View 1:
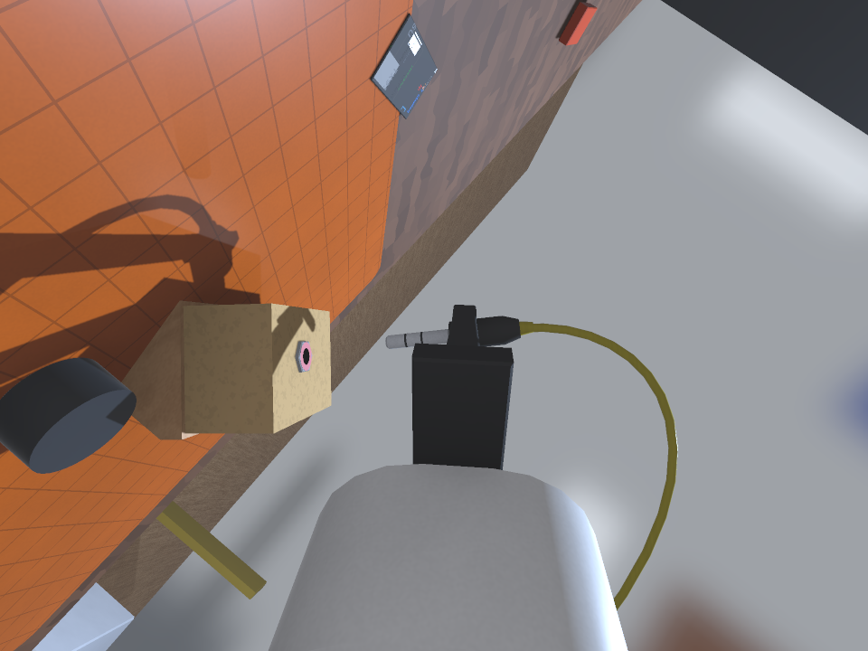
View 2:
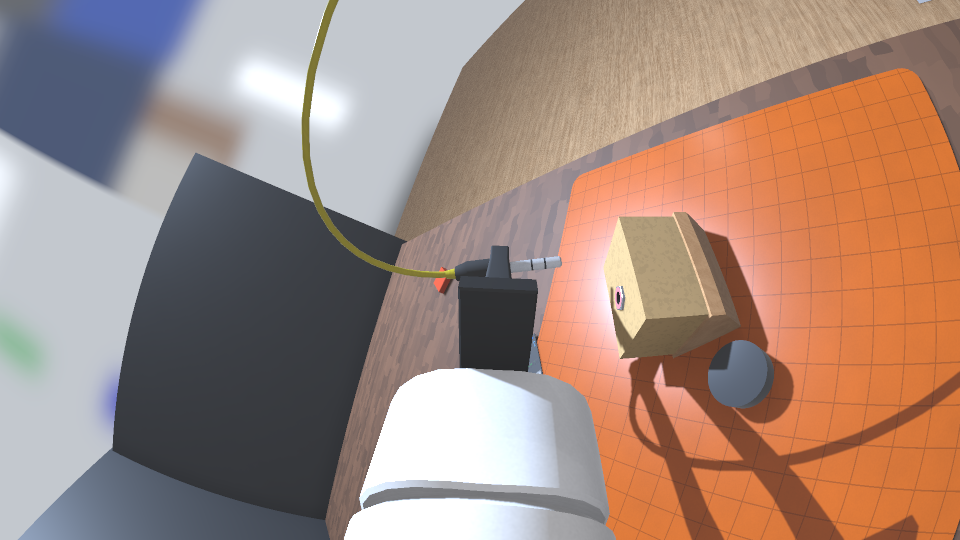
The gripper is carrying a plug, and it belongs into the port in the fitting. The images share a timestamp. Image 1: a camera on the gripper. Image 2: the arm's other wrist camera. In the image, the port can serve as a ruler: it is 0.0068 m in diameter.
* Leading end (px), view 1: (386, 342)
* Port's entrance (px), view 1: (306, 356)
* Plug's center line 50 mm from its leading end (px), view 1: (495, 331)
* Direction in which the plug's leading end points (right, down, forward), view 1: [-0.98, 0.11, 0.15]
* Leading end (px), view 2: (561, 261)
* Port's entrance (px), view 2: (618, 298)
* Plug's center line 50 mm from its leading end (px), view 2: (474, 271)
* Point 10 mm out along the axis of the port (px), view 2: (600, 298)
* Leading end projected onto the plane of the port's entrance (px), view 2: (607, 260)
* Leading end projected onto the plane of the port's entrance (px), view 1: (329, 343)
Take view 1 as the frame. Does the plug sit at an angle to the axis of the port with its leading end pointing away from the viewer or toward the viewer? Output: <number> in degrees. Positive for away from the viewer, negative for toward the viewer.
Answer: 3
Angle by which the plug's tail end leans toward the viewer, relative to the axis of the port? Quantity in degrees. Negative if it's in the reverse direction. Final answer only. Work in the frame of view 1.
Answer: 3
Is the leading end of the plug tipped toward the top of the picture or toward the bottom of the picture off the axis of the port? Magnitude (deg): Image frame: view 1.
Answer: Down, 5 degrees
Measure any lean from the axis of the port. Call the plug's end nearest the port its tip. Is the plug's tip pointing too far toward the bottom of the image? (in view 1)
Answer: Yes
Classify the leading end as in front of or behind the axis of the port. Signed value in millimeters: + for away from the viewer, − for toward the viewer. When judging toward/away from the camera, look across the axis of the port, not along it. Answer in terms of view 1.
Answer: 28
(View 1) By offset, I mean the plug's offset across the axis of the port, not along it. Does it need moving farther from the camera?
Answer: No.
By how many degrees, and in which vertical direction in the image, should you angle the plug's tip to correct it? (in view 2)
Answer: 5° down
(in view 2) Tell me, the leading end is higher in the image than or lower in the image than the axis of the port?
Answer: Higher
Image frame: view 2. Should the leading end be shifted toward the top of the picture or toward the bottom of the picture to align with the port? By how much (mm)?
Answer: Down, 21 mm
